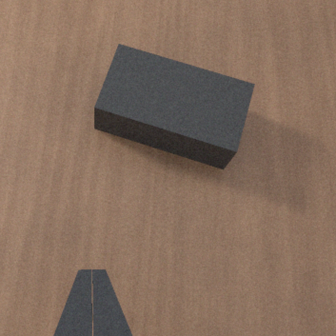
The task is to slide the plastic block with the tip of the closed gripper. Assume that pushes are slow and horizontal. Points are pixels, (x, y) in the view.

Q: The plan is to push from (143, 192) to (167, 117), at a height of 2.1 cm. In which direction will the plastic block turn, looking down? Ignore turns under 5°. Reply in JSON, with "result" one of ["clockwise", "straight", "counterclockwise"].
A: {"result": "straight"}
